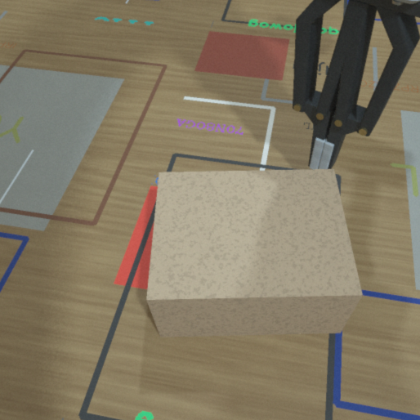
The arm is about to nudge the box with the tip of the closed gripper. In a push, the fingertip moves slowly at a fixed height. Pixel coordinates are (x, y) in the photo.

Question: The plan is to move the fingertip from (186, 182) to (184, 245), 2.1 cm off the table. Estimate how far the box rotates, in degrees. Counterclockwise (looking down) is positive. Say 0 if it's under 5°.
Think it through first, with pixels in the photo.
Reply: In the photo, it goes mostly down.
The center of mass is at (248, 251).
The push's line passes left of the center of mass.
Pushing down, left of the center of mass, turns it counterclockwise.
Answer: 29
